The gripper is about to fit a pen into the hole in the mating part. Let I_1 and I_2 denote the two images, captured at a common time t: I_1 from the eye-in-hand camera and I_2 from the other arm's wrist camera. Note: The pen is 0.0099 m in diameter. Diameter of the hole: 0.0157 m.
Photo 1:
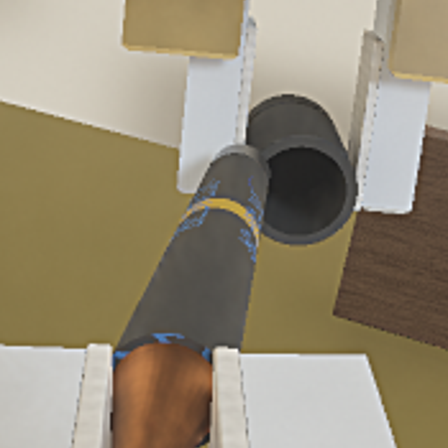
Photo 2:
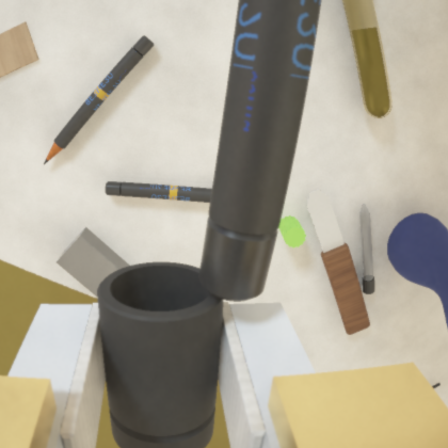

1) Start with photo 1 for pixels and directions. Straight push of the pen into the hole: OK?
No. Tilt the pen's tail end 3° right and 8° away from the camera, pivoting on its leading end. Move the pen 9.3 mm right and 5.4 mm away from the camera. Then guide it straight in.
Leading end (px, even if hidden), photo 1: (239, 172)
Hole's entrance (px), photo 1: (300, 191)
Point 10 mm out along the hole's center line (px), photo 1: (305, 211)
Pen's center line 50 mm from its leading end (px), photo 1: (213, 251)
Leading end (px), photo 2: (230, 286)
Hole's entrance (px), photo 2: (160, 286)
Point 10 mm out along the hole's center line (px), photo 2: (160, 224)
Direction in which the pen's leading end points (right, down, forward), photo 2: [-0.11, 0.88, 0.46]
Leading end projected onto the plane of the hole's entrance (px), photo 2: (230, 293)
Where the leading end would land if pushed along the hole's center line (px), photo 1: (239, 170)
